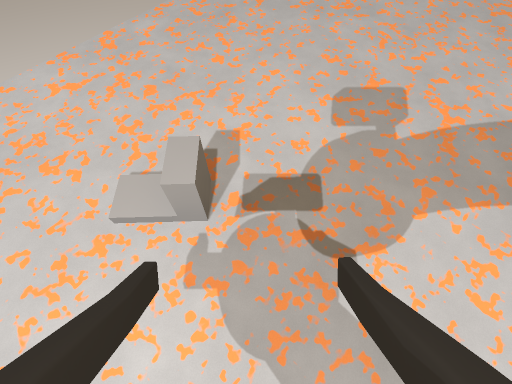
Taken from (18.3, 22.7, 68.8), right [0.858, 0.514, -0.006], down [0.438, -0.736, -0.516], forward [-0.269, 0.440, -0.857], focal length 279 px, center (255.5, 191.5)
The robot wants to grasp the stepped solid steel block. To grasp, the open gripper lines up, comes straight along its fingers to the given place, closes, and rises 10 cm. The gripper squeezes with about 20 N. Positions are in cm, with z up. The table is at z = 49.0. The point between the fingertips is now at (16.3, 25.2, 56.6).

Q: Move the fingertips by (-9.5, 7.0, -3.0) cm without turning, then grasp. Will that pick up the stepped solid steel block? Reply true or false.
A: true
